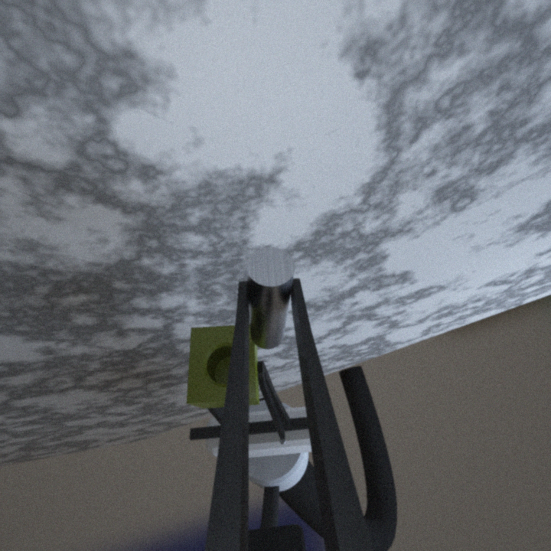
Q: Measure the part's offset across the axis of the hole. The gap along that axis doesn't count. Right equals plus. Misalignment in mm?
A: 19.3 mm

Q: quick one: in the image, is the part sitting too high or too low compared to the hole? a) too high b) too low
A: a

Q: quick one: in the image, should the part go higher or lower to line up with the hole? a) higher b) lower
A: b

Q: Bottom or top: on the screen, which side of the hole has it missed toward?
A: top

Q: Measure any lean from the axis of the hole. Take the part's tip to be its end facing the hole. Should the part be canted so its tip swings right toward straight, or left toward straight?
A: Right

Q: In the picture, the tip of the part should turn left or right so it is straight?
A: right

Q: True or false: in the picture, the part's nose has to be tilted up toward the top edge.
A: True

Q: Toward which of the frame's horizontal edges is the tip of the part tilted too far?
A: Toward the bottom edge

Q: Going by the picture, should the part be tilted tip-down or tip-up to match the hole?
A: tip-up
